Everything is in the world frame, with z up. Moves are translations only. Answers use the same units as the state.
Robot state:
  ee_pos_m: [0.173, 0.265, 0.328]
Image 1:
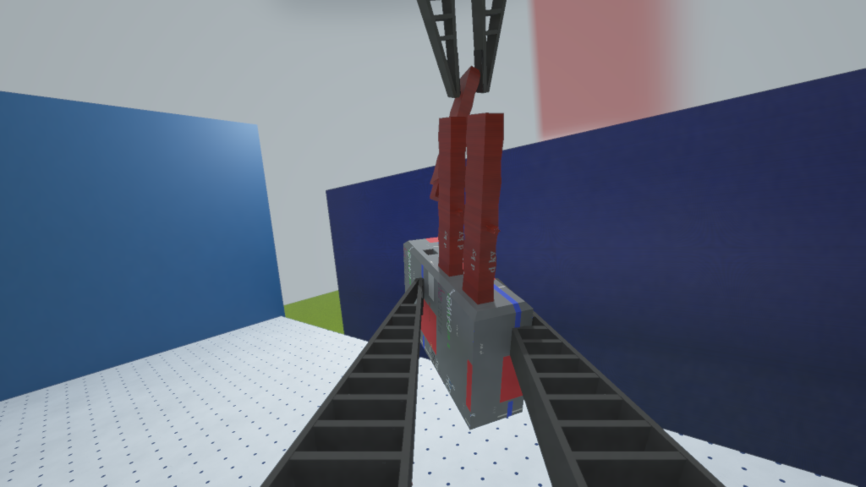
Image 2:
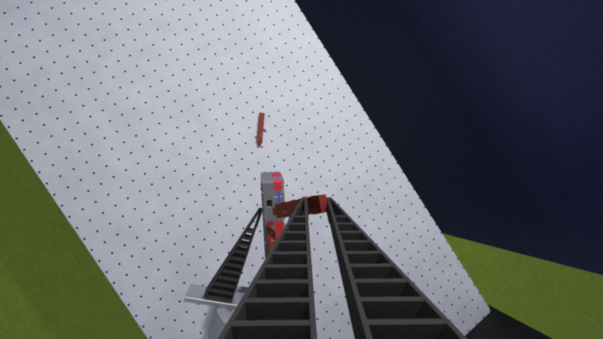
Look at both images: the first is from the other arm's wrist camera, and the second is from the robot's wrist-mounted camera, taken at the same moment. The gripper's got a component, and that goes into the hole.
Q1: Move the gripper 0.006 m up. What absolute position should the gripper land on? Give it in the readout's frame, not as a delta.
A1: [0.173, 0.265, 0.334]
